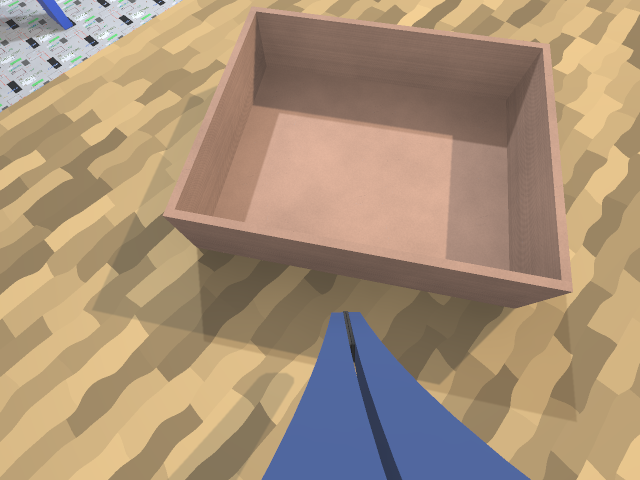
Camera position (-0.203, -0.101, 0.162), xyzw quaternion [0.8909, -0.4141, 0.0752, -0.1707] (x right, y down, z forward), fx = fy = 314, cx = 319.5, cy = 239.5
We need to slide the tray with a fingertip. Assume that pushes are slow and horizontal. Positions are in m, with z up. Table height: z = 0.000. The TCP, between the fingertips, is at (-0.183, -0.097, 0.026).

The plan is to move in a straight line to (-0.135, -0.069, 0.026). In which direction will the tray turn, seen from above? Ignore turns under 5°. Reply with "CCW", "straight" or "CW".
straight

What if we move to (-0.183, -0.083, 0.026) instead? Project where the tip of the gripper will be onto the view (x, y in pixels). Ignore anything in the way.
(319, 297)

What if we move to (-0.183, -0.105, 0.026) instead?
(360, 331)
